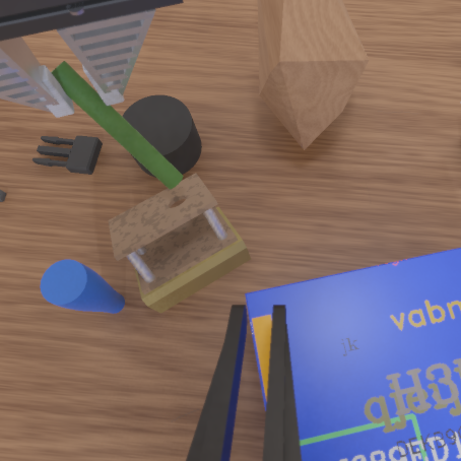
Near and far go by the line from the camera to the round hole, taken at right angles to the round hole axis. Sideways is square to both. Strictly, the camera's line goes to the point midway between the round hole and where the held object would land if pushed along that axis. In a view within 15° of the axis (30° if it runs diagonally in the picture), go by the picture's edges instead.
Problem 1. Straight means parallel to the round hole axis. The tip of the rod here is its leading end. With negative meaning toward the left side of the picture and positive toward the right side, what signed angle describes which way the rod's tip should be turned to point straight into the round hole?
-15°

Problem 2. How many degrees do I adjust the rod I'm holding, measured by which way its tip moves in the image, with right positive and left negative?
-15°

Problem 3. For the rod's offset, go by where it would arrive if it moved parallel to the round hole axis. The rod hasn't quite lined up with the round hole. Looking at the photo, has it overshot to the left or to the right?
It has overshot to the right.

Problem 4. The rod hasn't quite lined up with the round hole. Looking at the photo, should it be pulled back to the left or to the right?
It should be pulled back to the left.
